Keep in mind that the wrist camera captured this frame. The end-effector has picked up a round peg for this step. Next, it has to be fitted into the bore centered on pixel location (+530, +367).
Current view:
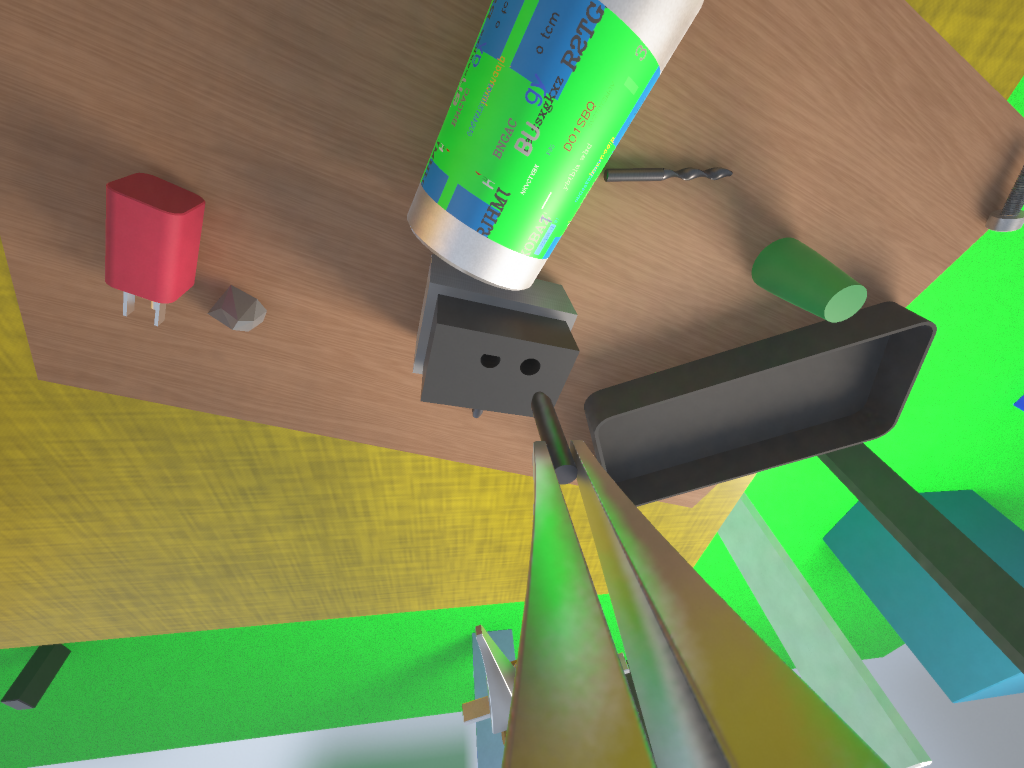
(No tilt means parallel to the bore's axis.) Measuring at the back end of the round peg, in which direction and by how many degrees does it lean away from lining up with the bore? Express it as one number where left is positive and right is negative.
-2°

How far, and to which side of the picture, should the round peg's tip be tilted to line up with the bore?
2° to the right

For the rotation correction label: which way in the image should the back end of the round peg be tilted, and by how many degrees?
Left, 2°

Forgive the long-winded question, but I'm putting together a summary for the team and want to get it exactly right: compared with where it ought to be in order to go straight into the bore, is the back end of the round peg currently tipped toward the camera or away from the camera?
Toward

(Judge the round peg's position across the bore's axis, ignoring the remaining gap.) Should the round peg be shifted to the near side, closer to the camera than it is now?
No

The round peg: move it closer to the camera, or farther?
Farther

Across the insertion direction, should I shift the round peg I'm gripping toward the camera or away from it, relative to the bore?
I should shift it away from the camera.
